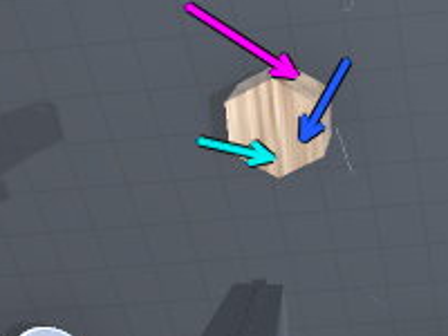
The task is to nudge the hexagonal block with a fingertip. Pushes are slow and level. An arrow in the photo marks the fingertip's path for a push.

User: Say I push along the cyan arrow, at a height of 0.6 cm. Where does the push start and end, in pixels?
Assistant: From (200, 141) to (270, 157)

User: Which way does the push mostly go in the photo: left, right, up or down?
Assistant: right

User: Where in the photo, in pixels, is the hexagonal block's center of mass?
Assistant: (280, 119)

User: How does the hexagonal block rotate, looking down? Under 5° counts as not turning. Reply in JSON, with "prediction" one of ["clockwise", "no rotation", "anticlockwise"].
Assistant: {"prediction": "anticlockwise"}
